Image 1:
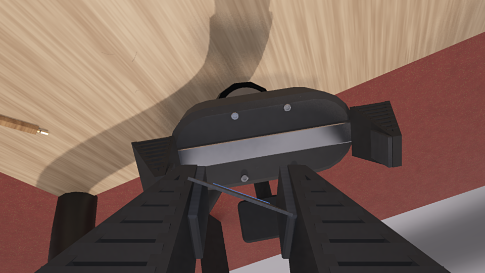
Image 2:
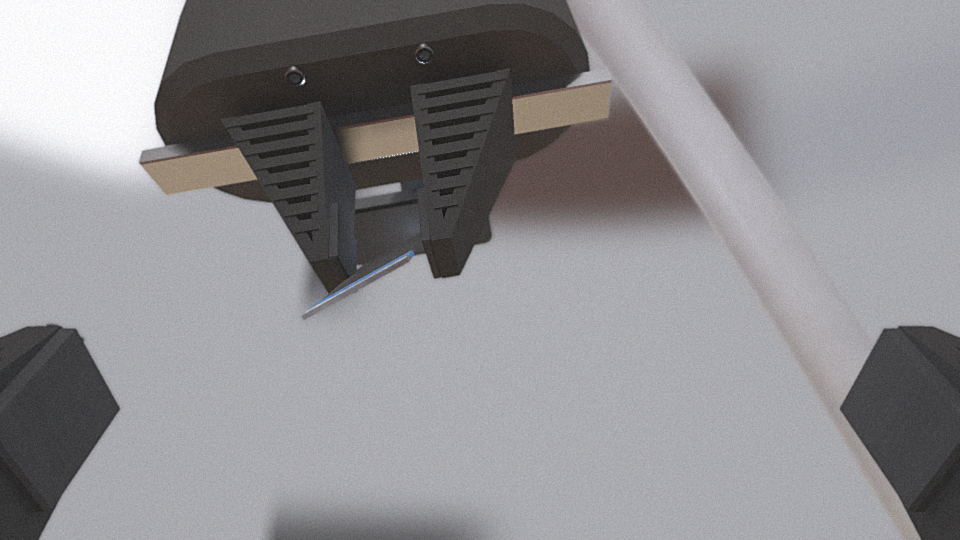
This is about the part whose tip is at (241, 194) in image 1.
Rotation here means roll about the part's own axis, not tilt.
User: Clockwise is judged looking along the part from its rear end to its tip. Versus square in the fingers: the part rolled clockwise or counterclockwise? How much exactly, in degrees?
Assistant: Clockwise, 19°

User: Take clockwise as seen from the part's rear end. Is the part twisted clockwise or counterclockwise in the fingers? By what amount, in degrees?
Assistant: Clockwise, 19°

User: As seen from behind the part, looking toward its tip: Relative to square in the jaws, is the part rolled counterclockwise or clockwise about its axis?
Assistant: Clockwise

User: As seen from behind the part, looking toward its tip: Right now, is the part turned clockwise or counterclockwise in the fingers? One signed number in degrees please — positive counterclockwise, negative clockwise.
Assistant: -19
